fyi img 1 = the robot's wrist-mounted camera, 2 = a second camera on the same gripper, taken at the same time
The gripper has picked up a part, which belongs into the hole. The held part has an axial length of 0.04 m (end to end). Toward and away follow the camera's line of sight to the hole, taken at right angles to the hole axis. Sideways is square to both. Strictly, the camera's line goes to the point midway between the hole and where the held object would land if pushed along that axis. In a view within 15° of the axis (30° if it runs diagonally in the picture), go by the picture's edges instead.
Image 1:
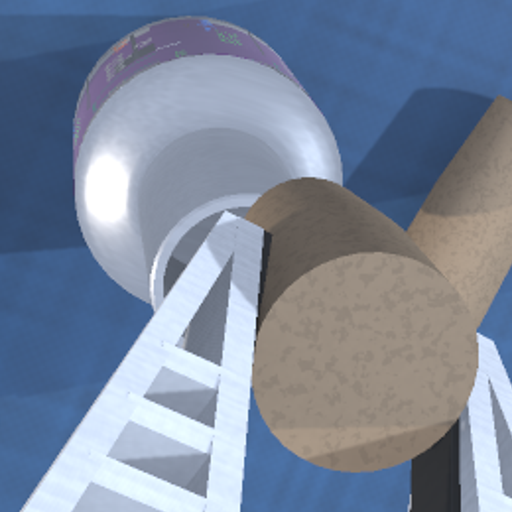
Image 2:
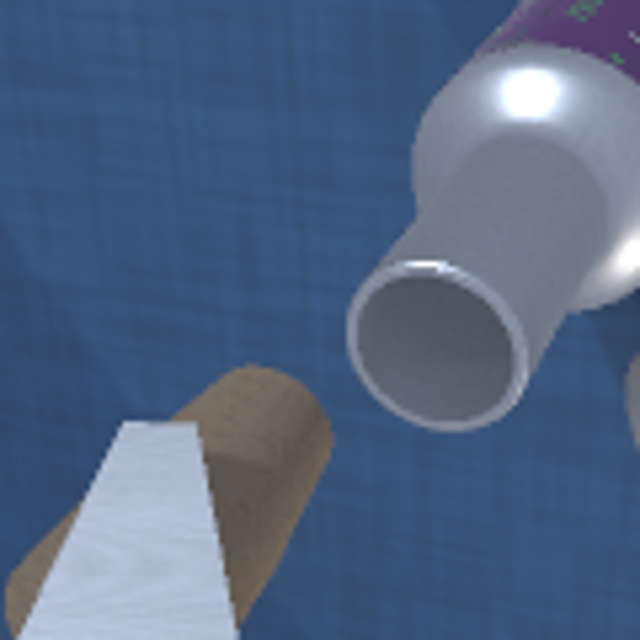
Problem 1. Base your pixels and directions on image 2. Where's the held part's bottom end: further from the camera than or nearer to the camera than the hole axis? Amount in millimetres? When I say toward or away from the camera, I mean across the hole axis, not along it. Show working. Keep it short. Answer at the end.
Image 2: tip at [269, 425], hole at [434, 350]
Image 1: tip at [306, 243], hole at [244, 284]
Let g be the gap along the axis, d the offset away from image 2's camera, and s the offset to the right in image 2
s ≈ -10.5 mm
In image 2 it looks 17.8 mm out along the axis: 0.58 g + 0.81 d + 0.04 s = 17.8
In image 1 it looks -2.0 mm out along the axis: 0.32 g - 0.91 d + 0.27 s = -2.0
Solving: g = 21.9 mm, d = 6.8 mm
Answer: further, 6.8 mm
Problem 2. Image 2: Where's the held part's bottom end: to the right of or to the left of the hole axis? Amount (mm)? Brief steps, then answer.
Tip at [269, 425], hole at [434, 350]
Gap along the axis ≈ 21.9 mm
Pushed straight in, it lands at [340, 335]
Its miss has a component of 84.4 px to the left
Scale that way ≈ 8.06 px/mm
Offset = 84.4 / 8.06 = 10.5 mm
Answer: left, 10.5 mm
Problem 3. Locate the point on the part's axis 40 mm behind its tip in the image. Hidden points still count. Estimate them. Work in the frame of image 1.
[366, 361]
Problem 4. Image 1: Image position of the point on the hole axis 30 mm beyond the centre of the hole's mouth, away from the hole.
[272, 364]
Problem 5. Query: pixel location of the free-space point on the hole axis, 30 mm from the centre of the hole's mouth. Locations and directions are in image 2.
[343, 483]
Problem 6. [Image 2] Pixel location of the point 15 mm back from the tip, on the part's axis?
[212, 497]
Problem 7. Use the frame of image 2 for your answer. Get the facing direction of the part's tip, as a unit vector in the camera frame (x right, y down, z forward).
[0.38, -0.46, 0.80]
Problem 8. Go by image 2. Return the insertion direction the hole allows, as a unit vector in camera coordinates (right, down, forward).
[0.38, -0.46, 0.80]
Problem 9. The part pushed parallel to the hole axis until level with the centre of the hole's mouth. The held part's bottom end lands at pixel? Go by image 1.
[282, 196]
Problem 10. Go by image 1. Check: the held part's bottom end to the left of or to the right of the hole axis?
right
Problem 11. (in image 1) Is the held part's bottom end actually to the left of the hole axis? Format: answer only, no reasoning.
no
